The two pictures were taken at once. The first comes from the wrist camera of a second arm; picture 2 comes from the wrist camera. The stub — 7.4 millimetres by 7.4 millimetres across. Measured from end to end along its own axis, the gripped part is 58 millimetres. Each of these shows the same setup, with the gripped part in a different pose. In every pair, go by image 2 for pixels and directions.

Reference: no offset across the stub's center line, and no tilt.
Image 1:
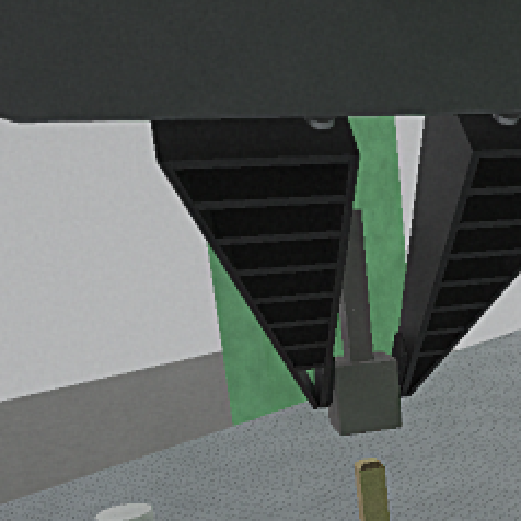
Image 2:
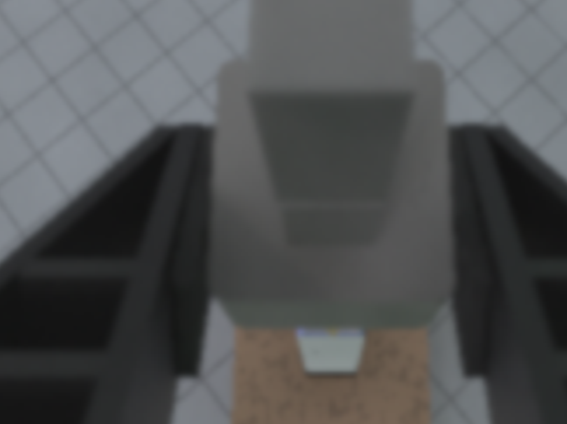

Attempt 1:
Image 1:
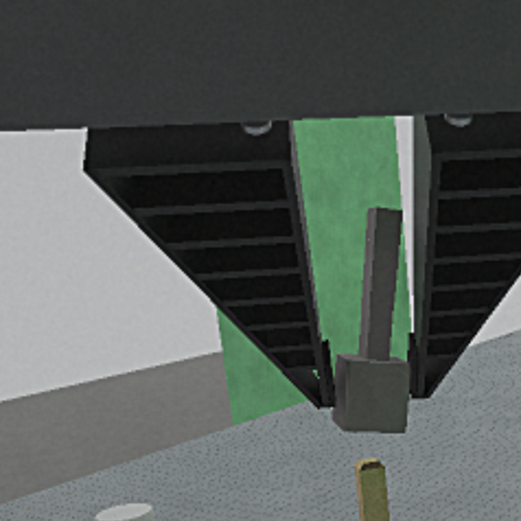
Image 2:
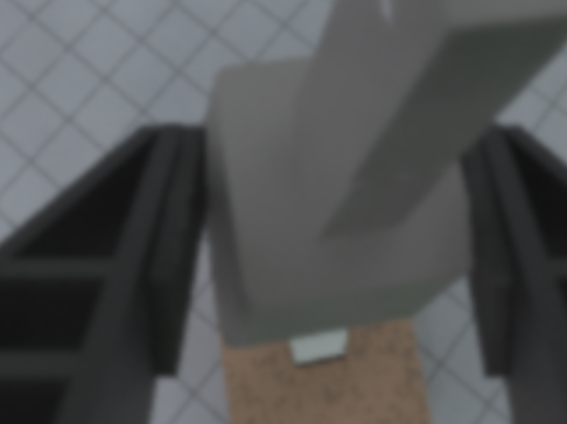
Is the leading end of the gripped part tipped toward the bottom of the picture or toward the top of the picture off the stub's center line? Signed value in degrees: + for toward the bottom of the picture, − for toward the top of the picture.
3
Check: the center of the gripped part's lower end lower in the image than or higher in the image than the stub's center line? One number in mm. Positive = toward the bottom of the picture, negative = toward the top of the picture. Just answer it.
4
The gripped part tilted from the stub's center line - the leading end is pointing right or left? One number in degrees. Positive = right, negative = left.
-10

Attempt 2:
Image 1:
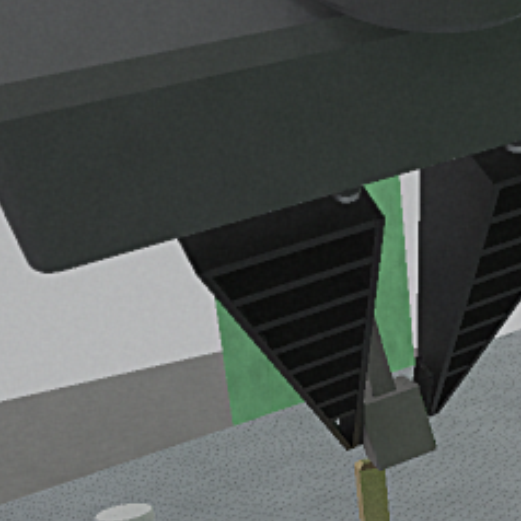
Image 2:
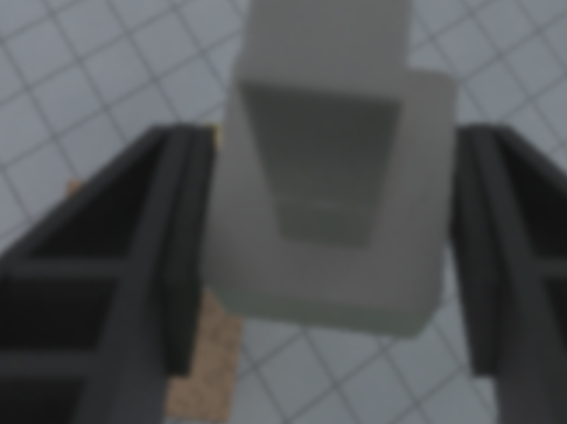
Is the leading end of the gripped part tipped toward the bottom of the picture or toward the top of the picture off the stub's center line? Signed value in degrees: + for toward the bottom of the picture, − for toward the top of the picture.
1
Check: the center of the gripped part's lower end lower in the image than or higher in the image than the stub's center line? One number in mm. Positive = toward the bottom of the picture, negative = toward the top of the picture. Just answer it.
5
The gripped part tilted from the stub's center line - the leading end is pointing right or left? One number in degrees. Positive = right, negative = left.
12
